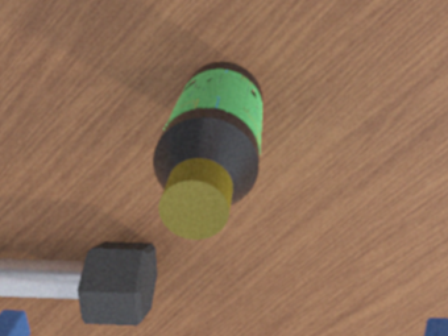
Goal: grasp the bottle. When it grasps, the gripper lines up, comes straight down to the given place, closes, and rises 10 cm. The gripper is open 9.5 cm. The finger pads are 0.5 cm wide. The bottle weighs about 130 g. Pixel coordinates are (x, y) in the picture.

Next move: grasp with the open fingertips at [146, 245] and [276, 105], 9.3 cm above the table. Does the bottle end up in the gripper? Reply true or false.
true
